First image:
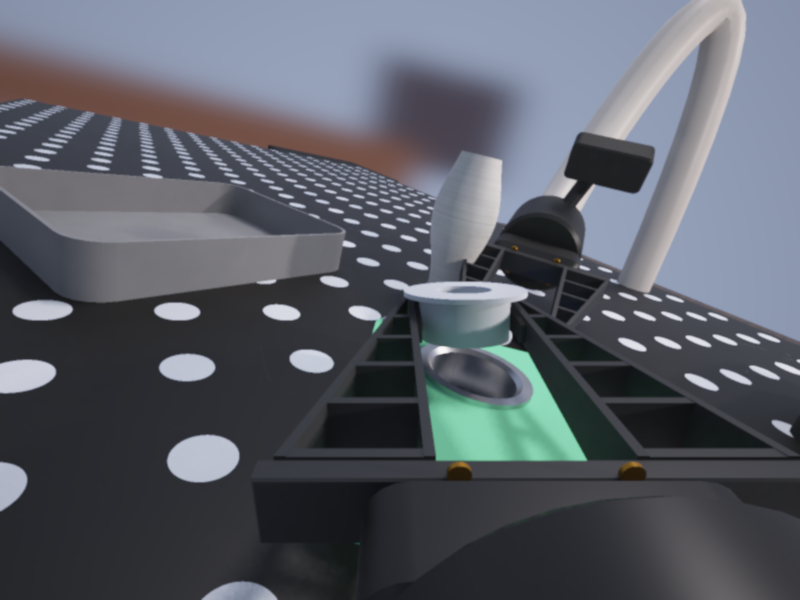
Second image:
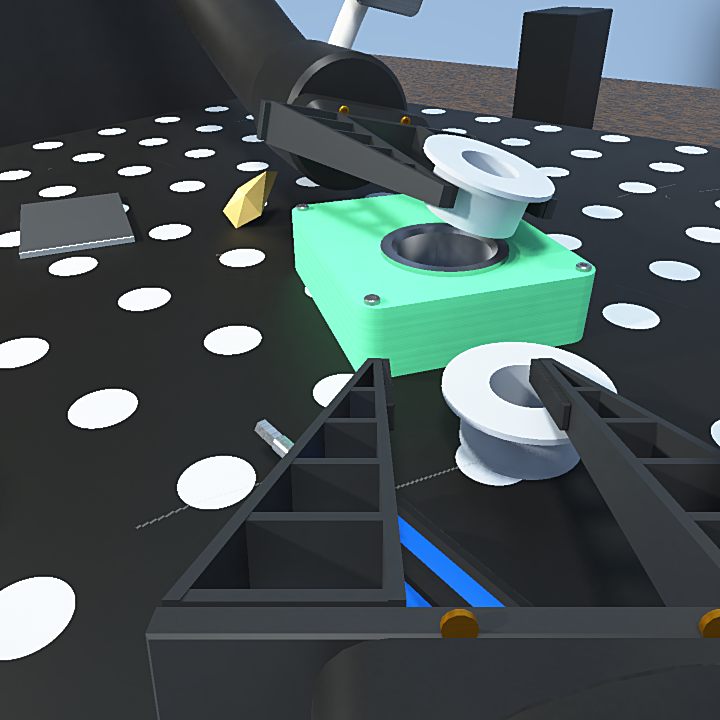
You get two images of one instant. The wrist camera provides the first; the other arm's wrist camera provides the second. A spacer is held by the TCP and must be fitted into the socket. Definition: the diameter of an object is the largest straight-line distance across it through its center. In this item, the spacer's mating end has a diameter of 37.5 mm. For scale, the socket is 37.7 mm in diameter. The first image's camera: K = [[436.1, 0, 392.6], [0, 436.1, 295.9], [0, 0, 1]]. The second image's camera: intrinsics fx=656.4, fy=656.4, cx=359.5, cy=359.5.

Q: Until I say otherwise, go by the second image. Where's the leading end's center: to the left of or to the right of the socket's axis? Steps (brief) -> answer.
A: Leading end at x=469, y=213, socket at x=444, y=245
Gap along the axis ≈ 12.9 mm
Pushed straight in, it lands at x=466, y=244
Its miss has a component of 22.4 px right
Scale that way ≈ 2.55 px/mm
Offset = 22.4 / 2.55 = 8.8 mm
Answer: right
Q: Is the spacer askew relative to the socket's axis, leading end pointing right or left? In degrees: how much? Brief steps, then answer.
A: Leading end at x=469, y=213
20 mm back along its center line: x=490, y=164
If it were straight, that would be at x=473, y=160
The difference has a component of 16.7 px right
At about 2.76 px/mm, that's 16.7 / 2.76 = 6.1 mm
Its back end leans asin(6.1 / 20) = 18° that way, so its leading end points left
Answer: 18° left
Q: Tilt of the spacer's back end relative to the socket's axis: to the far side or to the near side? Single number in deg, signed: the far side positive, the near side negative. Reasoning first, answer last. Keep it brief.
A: If it were straight, the spacer would be seen about 71° from end-on
It's seen about 70° from end-on
Its back end leans 71 - 70 = 1° to the near side, so its leading end points to the far side
Answer: -1
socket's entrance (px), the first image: x=475, y=370
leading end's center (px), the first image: x=463, y=336
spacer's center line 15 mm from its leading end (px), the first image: x=464, y=301
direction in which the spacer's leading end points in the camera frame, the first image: [0.02, 0.99, 0.16]
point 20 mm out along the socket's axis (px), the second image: x=447, y=195
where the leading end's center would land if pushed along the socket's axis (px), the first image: x=455, y=362
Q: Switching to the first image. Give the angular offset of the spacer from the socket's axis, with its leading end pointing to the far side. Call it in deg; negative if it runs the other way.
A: -6
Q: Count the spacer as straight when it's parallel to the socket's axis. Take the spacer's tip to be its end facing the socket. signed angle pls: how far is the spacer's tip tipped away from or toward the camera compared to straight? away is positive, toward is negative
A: -6°
